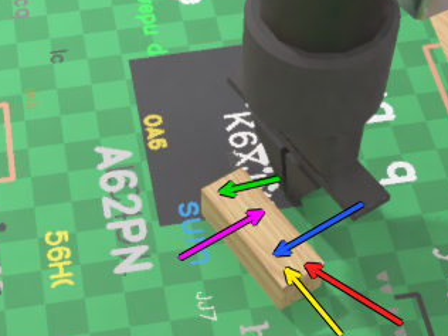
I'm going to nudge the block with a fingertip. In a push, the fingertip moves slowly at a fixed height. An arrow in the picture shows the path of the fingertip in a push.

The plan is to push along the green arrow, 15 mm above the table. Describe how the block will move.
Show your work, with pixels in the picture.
The push goes from (277, 178) to (221, 191).
In the picture, it goes mostly left.
The center of mass is at (260, 237).
The push's line passes above the center of mass.
Pushing left, above the center of mass, turns it counterclockwise.
Answer: It slides, and turns counterclockwise by about 30° (seen from above).
